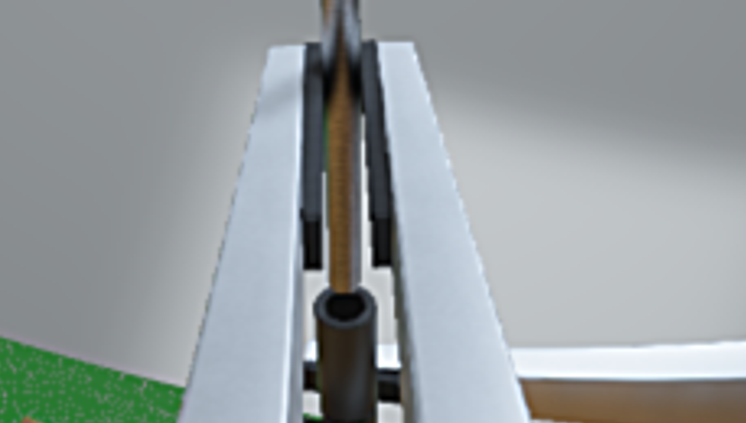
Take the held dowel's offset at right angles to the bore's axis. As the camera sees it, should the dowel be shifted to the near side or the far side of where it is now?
the far side
